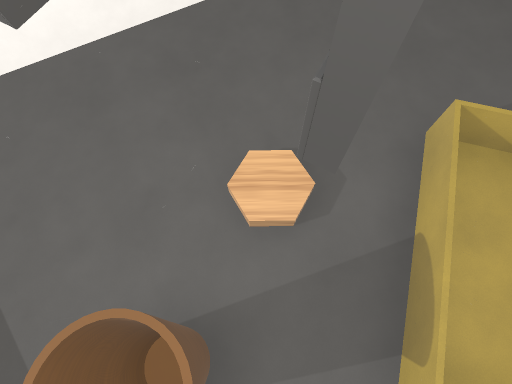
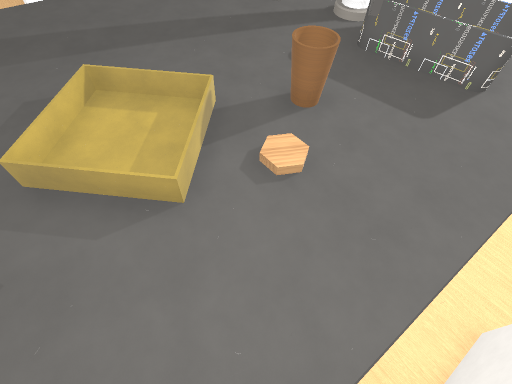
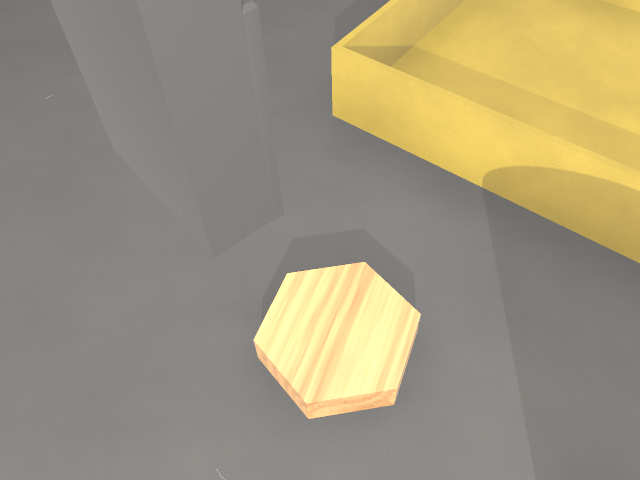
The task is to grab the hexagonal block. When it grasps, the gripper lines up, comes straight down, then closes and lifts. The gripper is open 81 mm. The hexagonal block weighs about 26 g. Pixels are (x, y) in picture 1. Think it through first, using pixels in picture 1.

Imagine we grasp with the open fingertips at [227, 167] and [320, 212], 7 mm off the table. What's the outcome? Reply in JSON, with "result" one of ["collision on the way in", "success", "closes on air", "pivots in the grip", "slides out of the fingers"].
Way in: clear.
The fingers overlap it by 8 mm from their tips.
Width at the pads: 57 mm
Once gripped, the pads press on it head-on.
Weight: about 26 g
Center of mass: [270, 187], 1 mm horizontally from the middle of where it's gripped
The pads can hold that.
Answer: {"result": "success"}
